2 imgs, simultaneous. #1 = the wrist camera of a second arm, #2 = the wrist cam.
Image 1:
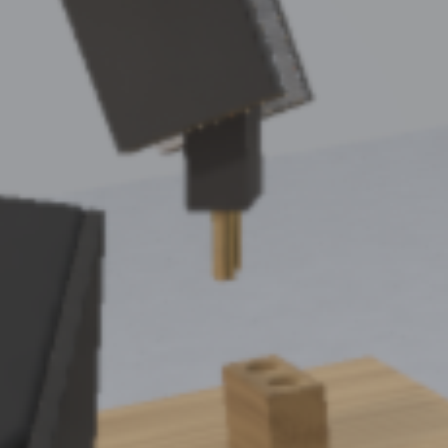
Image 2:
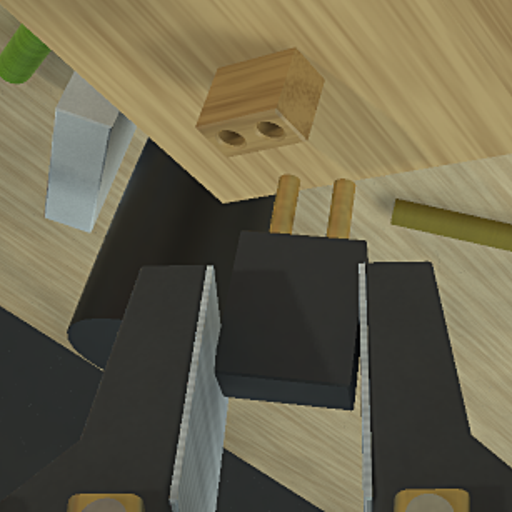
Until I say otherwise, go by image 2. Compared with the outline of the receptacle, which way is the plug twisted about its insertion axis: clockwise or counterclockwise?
It's twisted clockwise.
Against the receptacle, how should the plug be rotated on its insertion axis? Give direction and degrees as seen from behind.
Anticlockwise 29.9°
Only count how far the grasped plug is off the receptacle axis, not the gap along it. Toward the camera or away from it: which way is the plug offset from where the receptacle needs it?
Toward
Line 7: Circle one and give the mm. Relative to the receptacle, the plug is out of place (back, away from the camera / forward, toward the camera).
Forward, toward the camera, 10.6 mm
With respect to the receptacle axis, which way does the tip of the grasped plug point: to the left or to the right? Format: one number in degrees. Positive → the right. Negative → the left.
-5.3
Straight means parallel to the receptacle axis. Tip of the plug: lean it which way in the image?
Right
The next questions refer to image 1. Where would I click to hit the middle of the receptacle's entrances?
[271, 373]
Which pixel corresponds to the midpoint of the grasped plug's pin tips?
[228, 274]
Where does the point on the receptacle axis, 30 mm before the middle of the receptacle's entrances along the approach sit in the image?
[254, 166]
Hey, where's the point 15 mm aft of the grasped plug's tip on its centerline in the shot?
[224, 173]
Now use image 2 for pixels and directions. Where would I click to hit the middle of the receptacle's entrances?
[249, 136]
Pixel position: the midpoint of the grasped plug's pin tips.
[317, 182]
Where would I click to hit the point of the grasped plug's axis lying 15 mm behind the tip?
[301, 280]
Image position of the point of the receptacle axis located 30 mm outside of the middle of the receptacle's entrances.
[191, 311]
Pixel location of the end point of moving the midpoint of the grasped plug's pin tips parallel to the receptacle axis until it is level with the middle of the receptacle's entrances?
[333, 121]
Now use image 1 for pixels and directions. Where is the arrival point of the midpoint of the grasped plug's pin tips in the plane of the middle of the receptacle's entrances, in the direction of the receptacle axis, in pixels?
[234, 345]
